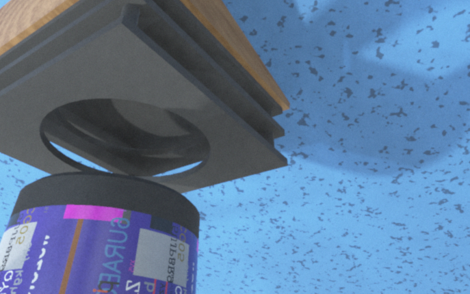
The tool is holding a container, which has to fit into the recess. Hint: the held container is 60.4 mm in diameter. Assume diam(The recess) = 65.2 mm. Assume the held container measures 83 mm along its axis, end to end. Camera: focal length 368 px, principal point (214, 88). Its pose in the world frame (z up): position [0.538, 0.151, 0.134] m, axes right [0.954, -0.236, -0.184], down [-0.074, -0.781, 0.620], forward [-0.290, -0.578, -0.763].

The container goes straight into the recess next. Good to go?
Yes. It's lined up and straight, so push it straight in.

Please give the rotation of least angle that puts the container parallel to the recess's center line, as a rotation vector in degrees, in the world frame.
[0, 0, 0]

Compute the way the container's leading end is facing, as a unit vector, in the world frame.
[-0.09, 0.25, -0.96]

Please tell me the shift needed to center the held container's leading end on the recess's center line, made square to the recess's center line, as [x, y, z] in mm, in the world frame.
[-0.2, -1.5, -0.4]

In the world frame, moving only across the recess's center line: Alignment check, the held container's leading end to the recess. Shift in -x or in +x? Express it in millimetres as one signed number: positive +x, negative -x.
-0.2
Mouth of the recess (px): (127, 148)
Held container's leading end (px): (113, 207)
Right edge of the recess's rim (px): (207, 161)
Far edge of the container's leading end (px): (108, 230)
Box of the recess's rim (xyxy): [39, 98, 210, 182]
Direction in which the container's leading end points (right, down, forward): [0.03, -0.79, 0.62]
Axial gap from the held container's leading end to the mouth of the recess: 24.0 mm
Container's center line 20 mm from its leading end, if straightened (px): (100, 269)
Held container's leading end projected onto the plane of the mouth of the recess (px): (126, 146)
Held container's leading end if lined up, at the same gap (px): (115, 208)
